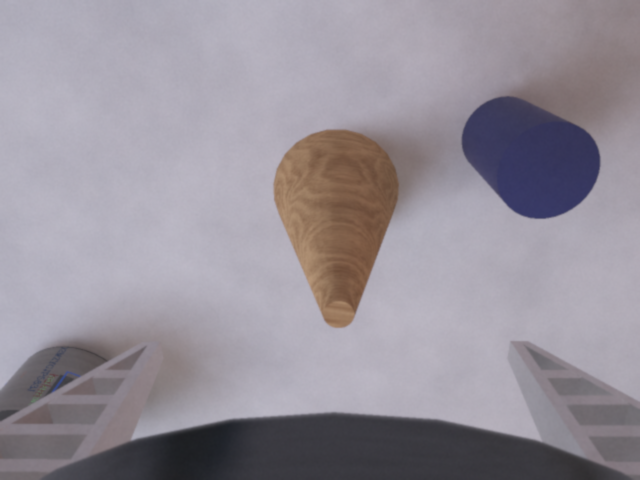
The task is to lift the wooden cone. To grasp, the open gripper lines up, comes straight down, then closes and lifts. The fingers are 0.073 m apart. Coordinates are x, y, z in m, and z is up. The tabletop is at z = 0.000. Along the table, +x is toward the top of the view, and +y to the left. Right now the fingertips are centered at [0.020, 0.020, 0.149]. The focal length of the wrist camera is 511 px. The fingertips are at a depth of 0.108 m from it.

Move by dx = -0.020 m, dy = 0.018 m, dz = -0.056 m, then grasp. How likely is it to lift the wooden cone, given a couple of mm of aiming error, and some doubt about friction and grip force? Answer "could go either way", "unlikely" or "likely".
could go either way

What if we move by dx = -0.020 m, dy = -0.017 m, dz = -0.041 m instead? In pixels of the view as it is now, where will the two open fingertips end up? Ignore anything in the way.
[266, 321] and [510, 320]

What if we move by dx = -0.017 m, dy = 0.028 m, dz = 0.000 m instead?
[50, 409] and [372, 409]

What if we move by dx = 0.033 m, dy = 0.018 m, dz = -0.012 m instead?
[72, 185] and [426, 182]
